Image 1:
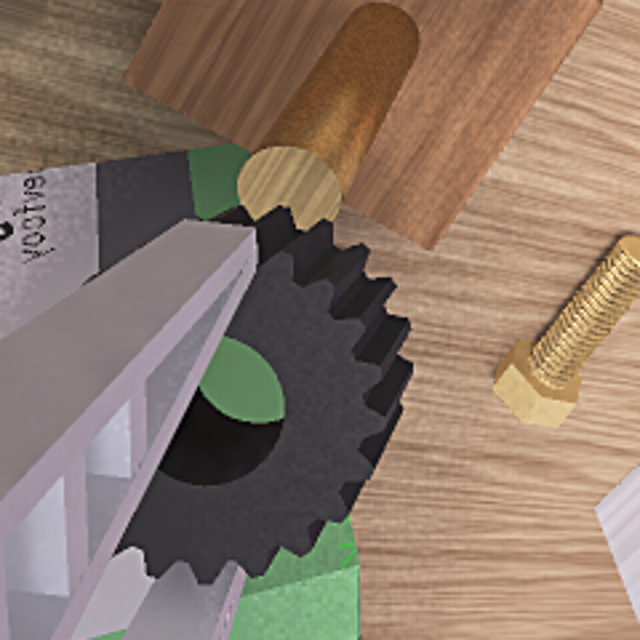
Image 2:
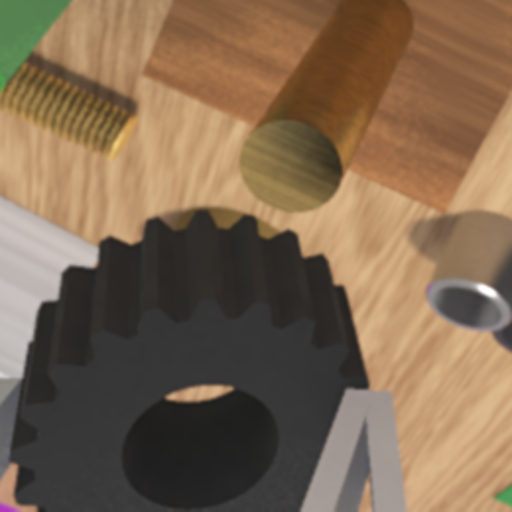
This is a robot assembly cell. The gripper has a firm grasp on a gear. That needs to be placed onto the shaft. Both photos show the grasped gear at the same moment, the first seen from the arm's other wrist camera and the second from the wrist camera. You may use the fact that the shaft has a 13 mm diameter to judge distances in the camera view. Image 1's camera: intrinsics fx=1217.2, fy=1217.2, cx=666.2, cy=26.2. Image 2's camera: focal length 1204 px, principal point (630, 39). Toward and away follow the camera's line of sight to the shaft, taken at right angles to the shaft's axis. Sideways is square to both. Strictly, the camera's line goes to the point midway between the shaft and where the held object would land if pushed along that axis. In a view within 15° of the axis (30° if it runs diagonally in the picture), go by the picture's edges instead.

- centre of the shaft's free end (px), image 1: (289, 192)
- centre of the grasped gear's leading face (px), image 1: (259, 357)
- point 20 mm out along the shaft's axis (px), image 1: (236, 280)
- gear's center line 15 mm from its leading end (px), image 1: (212, 404)
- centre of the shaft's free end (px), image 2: (291, 167)
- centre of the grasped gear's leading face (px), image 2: (197, 345)
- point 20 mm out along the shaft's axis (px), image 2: (243, 250)
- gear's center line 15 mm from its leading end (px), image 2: (201, 438)
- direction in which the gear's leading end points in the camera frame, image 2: [-0.34, -0.35, 0.87]
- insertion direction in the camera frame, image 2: [0.00, -0.36, 0.93]
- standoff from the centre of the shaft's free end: 29.9 mm
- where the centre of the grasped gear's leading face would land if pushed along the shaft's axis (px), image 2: (276, 206)
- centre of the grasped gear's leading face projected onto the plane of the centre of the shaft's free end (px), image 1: (333, 213)
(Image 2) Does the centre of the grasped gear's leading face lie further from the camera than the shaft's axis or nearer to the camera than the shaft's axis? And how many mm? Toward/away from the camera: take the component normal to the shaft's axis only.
further, 6.0 mm
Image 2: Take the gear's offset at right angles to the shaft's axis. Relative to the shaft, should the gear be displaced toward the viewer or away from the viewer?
Toward the viewer
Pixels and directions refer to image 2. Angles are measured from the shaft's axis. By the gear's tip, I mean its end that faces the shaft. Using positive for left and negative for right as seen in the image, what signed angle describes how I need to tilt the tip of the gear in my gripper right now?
-17°
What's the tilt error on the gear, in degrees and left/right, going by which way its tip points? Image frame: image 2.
17° left
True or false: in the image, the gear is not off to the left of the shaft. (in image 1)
True
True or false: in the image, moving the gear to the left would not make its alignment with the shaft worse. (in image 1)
True
